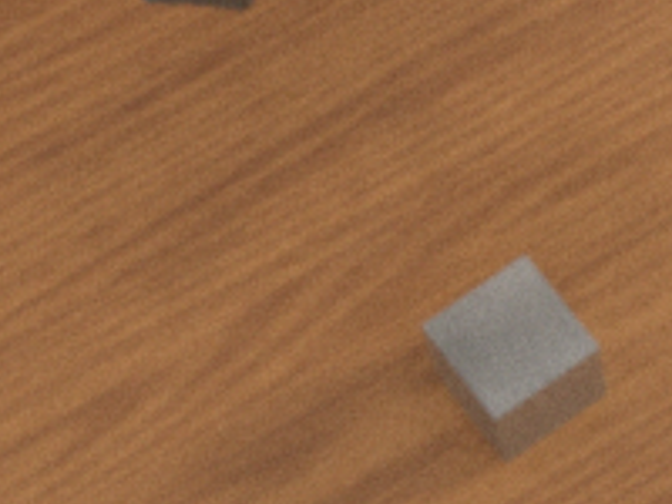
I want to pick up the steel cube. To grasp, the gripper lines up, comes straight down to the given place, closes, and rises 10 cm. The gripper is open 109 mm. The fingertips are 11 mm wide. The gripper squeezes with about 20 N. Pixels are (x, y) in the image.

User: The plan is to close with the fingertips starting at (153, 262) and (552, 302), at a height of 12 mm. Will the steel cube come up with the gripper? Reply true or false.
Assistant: false
